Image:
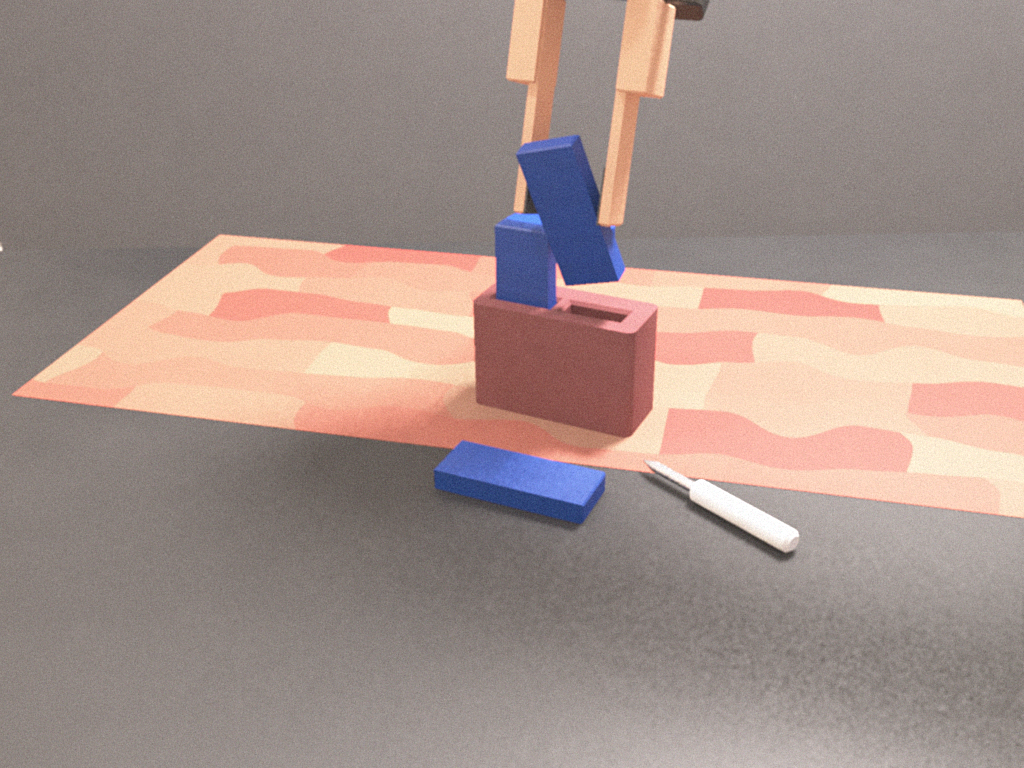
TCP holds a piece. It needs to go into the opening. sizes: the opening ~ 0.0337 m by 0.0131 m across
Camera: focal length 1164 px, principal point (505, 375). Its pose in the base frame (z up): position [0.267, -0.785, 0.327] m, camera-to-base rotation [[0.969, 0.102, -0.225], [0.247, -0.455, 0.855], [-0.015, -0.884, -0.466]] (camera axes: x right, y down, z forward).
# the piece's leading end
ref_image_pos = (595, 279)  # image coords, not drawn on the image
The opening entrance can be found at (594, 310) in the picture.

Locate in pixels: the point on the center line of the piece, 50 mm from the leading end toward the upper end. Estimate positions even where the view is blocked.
(566, 198)
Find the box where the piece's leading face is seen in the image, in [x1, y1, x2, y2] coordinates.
[568, 272, 624, 286]
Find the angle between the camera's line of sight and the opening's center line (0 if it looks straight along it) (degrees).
65 degrees
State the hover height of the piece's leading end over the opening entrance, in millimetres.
18.4 mm
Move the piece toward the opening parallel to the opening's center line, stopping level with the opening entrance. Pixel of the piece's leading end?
(595, 310)
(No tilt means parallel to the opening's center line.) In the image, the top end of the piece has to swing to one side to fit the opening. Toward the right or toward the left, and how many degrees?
Toward the right, 19°
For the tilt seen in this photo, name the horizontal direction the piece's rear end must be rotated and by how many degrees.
Right, 19°
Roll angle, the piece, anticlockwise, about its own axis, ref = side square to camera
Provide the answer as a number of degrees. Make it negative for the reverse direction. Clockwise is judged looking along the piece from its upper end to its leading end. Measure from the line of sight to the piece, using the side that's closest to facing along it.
-30
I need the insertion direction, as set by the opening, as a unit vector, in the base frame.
[0.00, 0.00, -1.00]
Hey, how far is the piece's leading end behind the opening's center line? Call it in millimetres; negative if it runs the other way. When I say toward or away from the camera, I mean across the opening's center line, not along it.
0.1
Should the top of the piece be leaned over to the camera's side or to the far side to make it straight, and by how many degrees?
To the far side, 7 degrees.
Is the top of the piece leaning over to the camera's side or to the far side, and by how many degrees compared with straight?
To the camera's side, 7 degrees.
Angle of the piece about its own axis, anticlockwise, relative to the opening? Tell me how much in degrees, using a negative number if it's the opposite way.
1
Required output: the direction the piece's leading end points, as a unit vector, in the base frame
[0.29, 0.16, -0.94]
